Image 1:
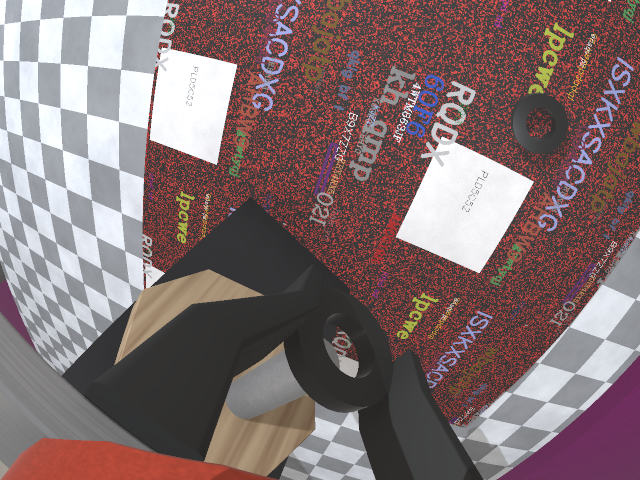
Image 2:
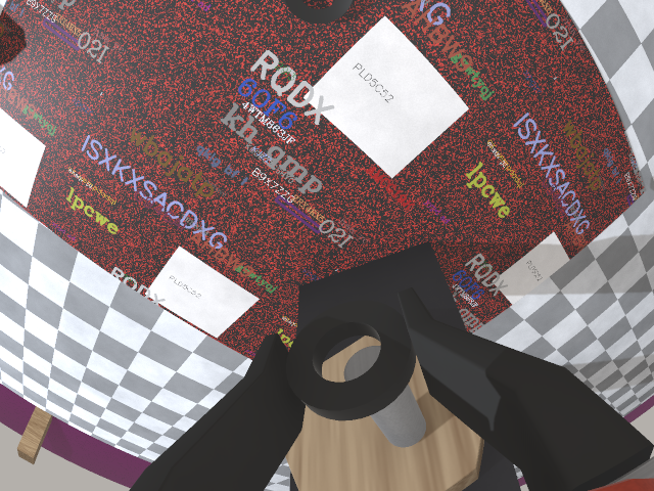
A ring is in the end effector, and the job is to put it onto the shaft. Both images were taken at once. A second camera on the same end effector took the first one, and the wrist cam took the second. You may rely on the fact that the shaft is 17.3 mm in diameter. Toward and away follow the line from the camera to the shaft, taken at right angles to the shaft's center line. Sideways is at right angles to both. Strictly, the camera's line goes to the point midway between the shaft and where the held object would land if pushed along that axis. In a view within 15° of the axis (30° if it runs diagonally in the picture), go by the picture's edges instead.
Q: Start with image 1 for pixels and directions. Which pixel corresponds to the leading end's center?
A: [334, 353]

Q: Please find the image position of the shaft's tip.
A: [322, 357]

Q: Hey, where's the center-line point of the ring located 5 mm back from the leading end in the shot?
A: [346, 346]

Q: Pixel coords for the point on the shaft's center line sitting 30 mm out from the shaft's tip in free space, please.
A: [394, 313]

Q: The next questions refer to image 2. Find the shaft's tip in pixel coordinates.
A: [368, 365]

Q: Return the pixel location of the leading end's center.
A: [353, 363]

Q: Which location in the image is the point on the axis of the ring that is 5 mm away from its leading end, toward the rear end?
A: [347, 353]

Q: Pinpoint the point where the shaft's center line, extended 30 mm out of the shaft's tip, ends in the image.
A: [331, 301]

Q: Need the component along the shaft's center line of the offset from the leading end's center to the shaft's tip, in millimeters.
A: 9.5 mm

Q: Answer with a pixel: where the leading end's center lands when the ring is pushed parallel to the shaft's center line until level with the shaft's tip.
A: [364, 380]

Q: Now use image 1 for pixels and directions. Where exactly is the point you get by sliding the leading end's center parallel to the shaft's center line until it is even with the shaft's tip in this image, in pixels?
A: [313, 364]

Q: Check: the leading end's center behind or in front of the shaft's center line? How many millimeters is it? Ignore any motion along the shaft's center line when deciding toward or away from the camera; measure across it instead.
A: in front, 5.2 mm

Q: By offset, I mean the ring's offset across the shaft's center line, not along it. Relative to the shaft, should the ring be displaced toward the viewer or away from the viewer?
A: Away from the viewer

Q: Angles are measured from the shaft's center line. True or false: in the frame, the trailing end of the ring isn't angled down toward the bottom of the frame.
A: False

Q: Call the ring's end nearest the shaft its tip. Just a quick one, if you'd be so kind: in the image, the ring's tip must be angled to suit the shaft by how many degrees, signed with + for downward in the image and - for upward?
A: +2°

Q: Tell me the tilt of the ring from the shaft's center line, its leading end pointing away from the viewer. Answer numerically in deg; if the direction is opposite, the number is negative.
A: 1
